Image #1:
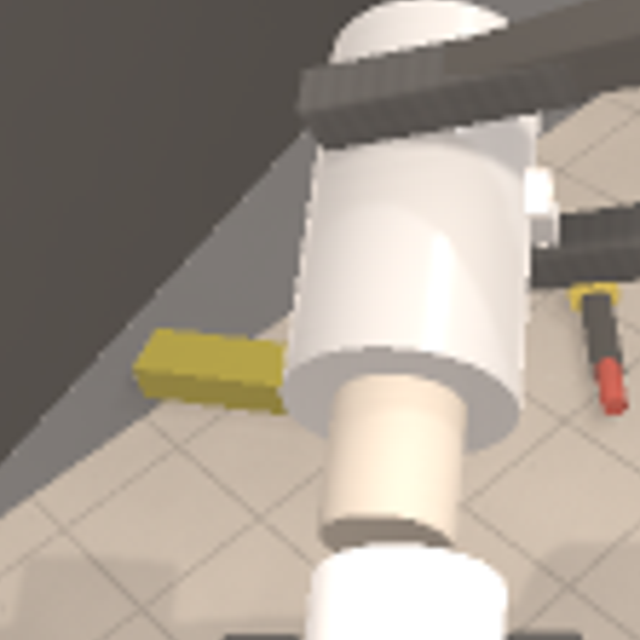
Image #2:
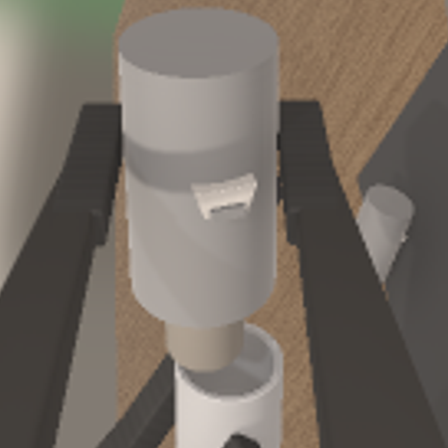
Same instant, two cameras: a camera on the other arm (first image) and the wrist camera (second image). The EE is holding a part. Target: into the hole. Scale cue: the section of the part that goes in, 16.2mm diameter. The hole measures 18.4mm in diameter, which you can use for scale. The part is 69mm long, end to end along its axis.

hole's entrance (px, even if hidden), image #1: (409, 583)
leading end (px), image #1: (385, 541)
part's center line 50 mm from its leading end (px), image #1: (424, 185)
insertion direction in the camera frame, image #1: [-0.06, 0.84, -0.55]
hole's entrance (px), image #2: (229, 358)
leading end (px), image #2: (205, 341)
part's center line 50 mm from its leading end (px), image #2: (200, 132)
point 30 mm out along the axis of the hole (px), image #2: (231, 235)
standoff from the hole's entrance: 3 mm
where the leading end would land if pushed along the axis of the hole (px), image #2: (205, 353)
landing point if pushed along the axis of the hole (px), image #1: (383, 566)
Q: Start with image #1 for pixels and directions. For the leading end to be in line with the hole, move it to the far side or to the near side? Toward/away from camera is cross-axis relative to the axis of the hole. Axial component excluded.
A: far side
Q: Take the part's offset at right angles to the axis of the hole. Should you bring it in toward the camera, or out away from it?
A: Out away from it
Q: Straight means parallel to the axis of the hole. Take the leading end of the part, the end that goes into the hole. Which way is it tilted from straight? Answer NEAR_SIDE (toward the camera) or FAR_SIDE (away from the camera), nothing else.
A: FAR_SIDE
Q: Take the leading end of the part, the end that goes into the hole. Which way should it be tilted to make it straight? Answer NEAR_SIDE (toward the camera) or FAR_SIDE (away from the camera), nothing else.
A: NEAR_SIDE
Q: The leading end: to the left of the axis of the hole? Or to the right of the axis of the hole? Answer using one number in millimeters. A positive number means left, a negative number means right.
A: 3
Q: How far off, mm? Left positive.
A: 3 mm
